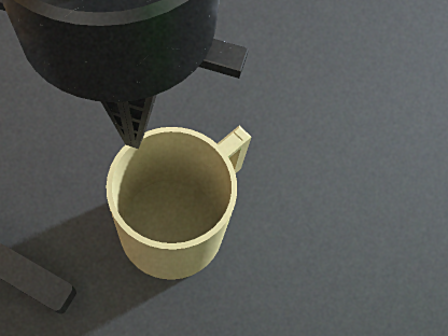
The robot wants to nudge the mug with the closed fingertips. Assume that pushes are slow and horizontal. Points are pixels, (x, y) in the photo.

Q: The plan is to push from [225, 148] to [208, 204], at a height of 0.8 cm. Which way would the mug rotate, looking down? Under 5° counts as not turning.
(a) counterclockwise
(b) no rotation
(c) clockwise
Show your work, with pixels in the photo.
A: In the photo, it goes mostly down.
The center of mass is at [177, 205]. Projected to the push's height, it's at [177, 218].
The push's line passes right of the center of mass.
Pushing down, right of the center of mass, turns it clockwise.
Answer: c
